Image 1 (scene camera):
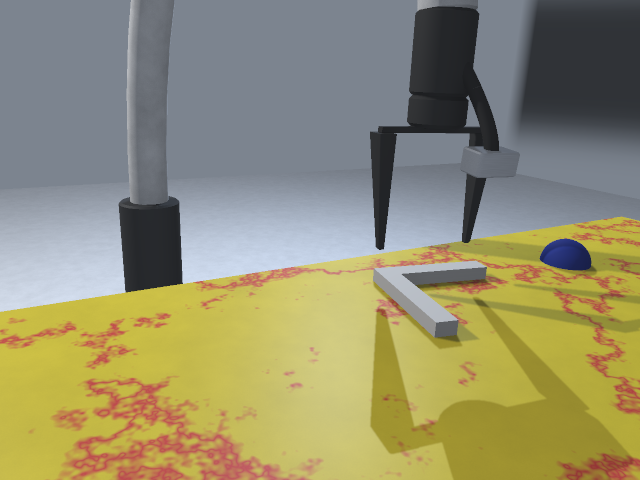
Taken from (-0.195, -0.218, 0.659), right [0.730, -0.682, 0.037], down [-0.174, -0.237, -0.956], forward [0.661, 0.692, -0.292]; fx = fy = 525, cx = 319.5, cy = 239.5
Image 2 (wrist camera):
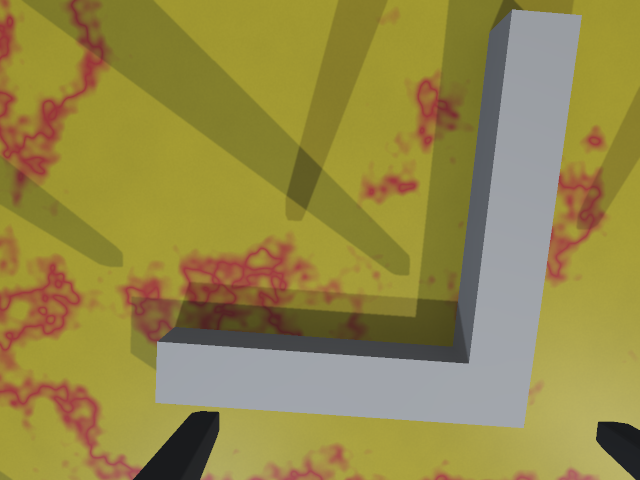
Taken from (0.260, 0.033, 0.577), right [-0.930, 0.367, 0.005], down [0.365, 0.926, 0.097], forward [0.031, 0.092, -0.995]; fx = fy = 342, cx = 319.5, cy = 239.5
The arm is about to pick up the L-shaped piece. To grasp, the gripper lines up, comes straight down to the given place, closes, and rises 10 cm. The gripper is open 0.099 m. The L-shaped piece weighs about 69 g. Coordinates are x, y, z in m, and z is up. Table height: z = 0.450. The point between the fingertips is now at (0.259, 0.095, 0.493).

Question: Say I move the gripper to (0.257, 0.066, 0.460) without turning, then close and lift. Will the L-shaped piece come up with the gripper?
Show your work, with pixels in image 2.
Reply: Open fingertips: (219, 284) and (502, 292)
Their height above the table: 0.010 m
Way in: a finger hits the L-shaped piece at (510, 304).
Answer: No
